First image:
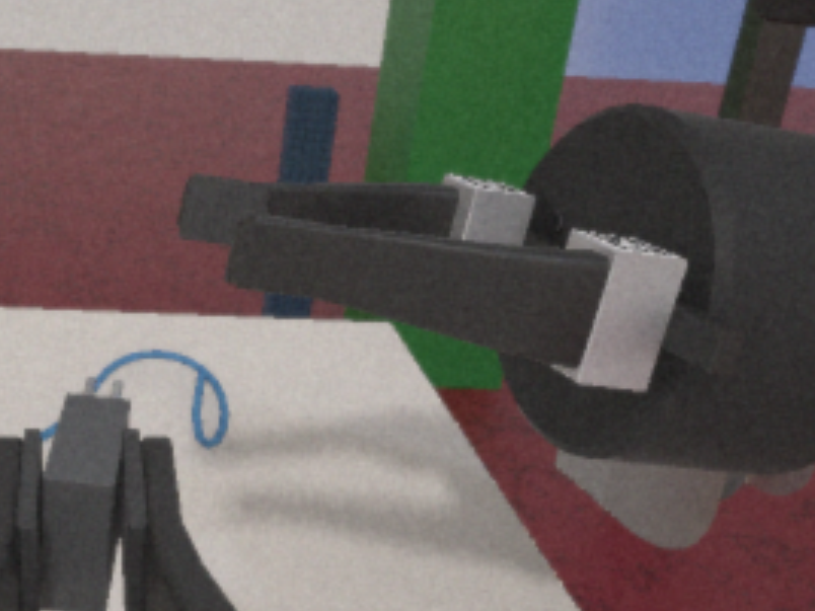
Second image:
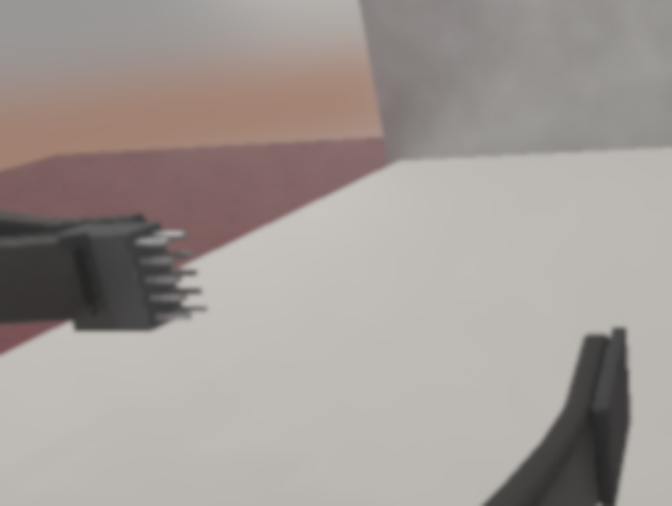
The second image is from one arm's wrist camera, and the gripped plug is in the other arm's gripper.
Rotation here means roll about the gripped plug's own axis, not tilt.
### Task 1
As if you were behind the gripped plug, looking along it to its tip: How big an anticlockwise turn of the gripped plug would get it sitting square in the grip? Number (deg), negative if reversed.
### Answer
3
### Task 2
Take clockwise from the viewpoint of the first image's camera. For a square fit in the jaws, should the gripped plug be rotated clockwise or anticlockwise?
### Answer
anticlockwise
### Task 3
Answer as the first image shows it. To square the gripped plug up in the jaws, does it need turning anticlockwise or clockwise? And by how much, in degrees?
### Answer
anticlockwise, 3°
